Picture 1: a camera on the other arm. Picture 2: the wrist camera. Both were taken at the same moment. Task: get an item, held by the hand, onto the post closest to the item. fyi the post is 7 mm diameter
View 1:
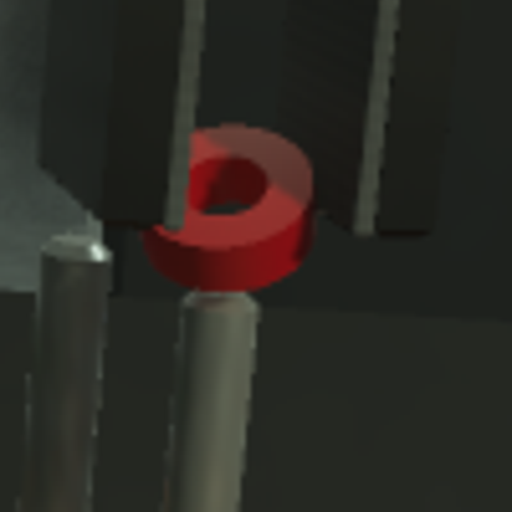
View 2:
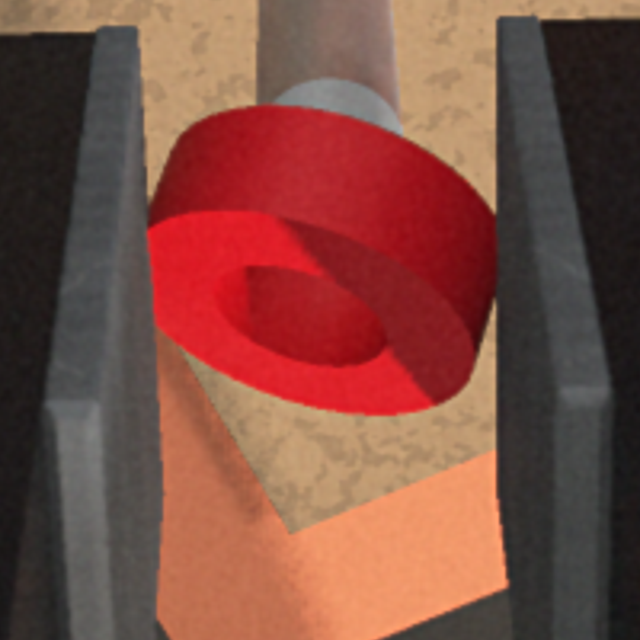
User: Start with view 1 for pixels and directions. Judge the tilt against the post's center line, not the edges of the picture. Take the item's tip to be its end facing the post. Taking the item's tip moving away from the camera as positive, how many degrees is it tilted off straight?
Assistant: 32.3°

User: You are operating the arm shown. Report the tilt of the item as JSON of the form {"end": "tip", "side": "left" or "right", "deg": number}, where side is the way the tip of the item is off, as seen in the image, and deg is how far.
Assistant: {"end": "tip", "side": "right", "deg": 8.6}
